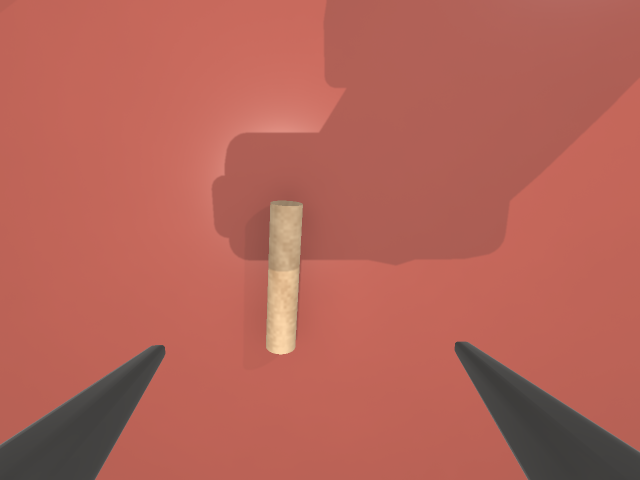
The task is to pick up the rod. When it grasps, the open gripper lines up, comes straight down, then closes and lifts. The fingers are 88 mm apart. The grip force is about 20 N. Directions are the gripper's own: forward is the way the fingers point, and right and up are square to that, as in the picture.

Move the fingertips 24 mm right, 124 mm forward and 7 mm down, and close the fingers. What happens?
A finger hits the rod on the way in.
